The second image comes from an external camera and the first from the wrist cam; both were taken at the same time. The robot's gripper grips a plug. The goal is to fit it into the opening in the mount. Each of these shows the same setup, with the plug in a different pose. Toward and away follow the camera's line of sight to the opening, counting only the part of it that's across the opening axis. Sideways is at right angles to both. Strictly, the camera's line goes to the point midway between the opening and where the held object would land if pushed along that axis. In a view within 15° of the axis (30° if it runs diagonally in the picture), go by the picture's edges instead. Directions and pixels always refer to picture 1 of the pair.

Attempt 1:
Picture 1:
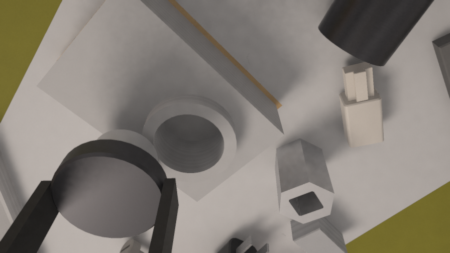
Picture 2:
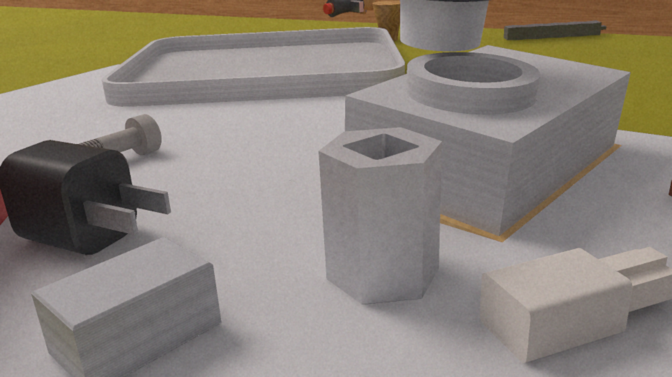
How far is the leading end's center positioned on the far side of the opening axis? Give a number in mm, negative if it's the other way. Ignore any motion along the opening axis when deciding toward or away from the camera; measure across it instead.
+12.5
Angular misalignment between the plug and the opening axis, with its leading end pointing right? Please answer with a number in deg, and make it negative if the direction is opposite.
0
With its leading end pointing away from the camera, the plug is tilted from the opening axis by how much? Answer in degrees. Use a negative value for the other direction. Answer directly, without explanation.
0
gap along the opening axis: 2.1 mm

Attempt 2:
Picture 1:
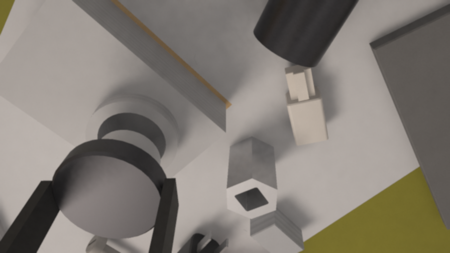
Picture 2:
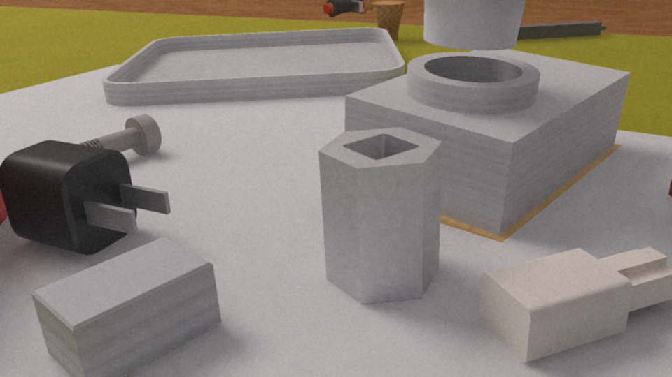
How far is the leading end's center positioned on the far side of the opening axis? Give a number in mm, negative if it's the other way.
+1.9
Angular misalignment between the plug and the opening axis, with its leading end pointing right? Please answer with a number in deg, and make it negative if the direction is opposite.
+3
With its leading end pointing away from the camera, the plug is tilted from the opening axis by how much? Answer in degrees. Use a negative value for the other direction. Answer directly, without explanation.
0
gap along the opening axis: 8.5 mm

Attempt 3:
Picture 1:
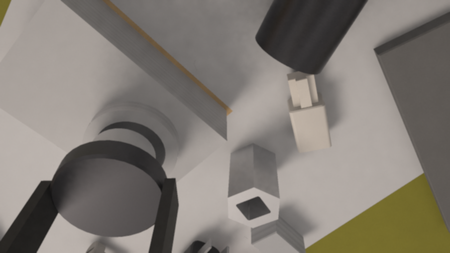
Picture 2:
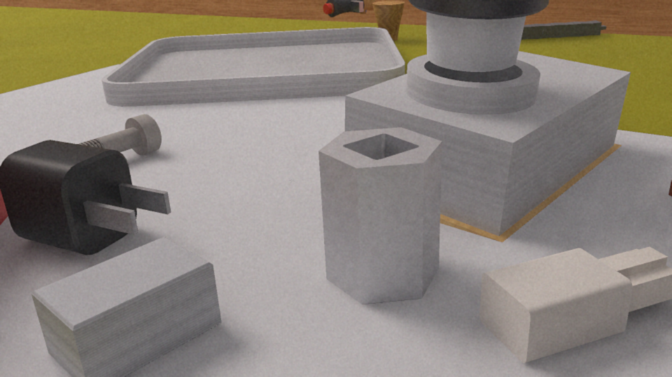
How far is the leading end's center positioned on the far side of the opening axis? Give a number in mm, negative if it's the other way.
+1.2
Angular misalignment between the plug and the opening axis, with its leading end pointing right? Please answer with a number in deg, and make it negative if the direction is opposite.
-3
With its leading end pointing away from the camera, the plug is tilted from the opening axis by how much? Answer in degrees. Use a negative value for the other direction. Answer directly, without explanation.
0
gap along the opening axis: 2.7 mm

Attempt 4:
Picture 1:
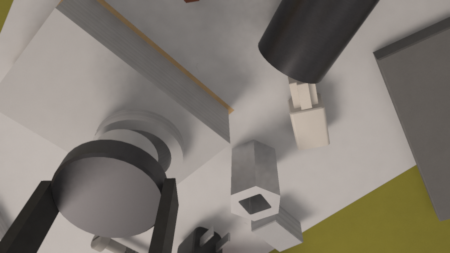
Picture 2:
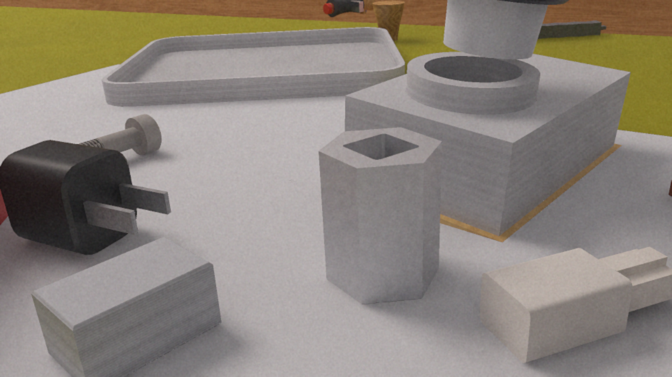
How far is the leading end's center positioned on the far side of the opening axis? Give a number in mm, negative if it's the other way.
-3.5
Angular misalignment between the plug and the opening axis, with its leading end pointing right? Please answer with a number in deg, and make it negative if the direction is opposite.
+3
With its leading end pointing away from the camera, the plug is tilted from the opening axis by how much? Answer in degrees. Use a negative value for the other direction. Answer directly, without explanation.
+5
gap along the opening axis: 5.4 mm

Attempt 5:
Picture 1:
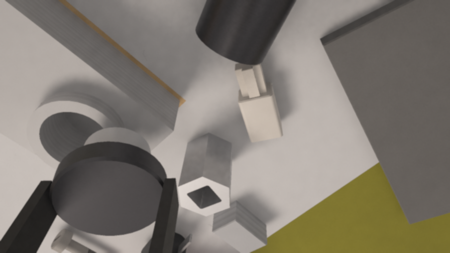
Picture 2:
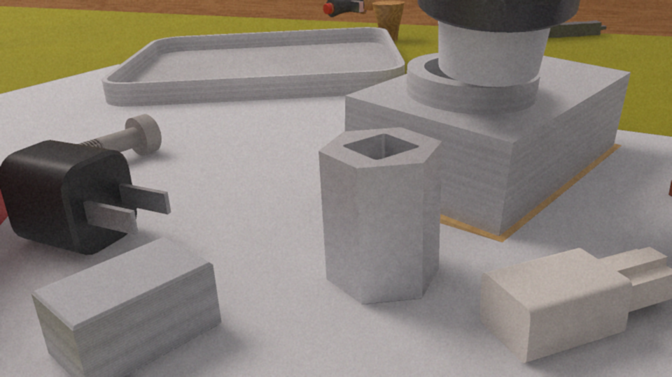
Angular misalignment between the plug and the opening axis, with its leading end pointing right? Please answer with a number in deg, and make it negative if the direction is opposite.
-8
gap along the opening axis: 6.4 mm

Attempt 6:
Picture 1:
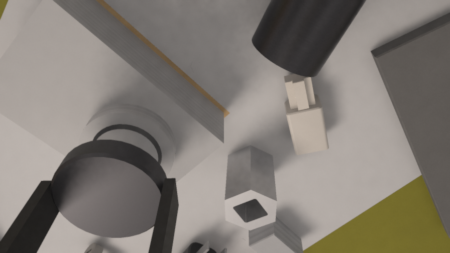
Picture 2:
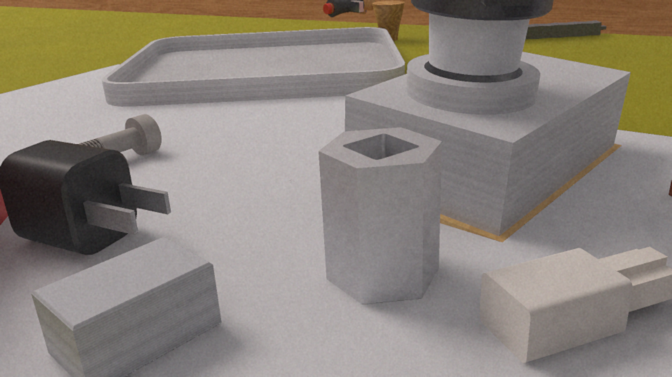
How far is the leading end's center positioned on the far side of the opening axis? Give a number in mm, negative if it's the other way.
0.0
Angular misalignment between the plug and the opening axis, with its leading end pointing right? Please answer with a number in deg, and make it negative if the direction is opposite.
0
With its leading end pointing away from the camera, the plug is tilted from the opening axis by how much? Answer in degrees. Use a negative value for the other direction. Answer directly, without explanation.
0
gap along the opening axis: 1.8 mm
